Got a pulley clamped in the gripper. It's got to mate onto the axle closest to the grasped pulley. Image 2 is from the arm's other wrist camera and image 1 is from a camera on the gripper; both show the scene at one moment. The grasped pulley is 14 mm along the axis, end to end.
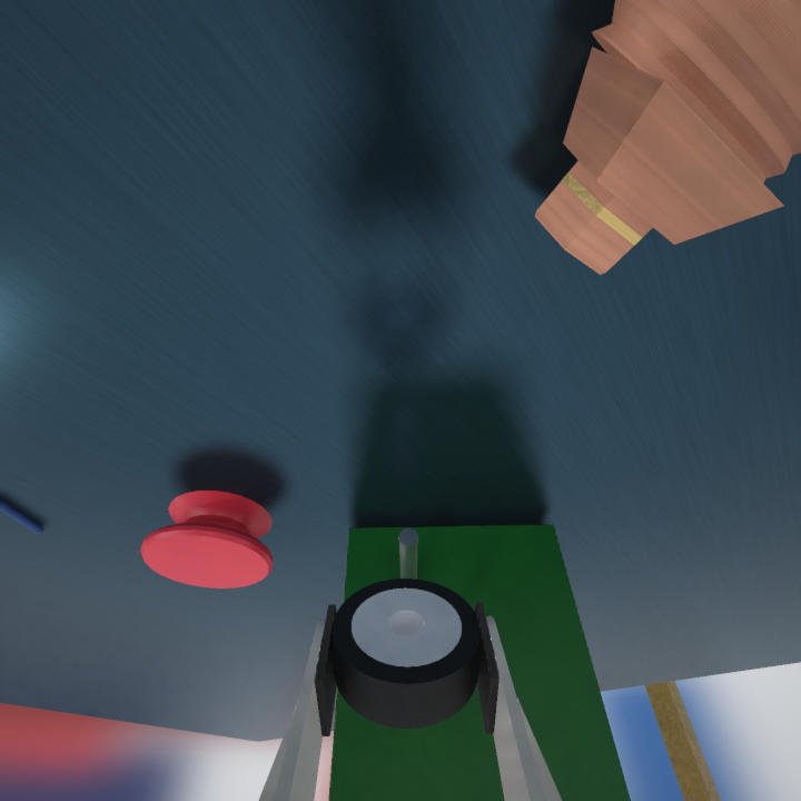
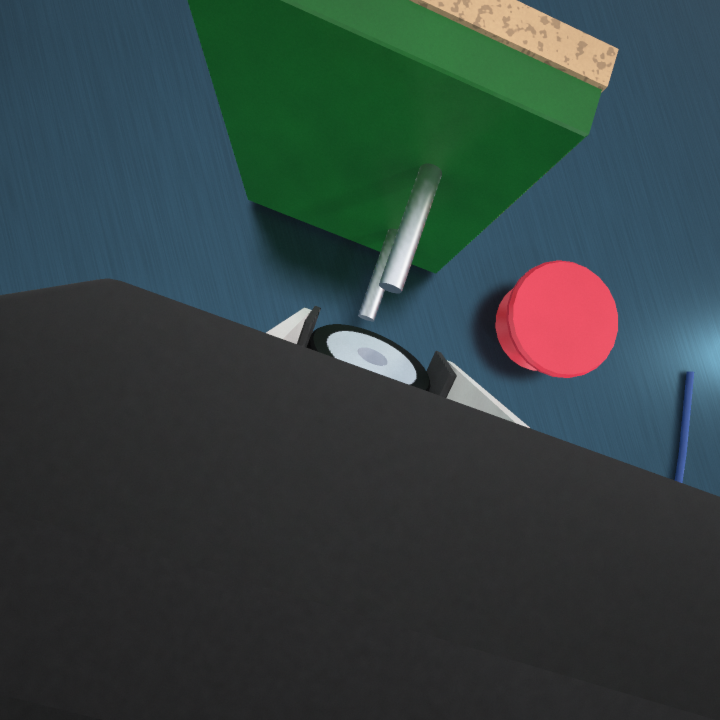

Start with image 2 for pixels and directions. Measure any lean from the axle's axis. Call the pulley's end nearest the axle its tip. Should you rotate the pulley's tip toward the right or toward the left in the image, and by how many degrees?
Toward the left, 5°
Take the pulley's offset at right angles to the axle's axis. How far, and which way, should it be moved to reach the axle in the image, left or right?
1.8 mm left
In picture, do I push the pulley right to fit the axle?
No
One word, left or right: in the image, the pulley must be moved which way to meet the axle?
left
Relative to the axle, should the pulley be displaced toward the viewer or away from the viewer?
Toward the viewer
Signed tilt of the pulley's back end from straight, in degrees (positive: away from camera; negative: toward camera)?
+33°
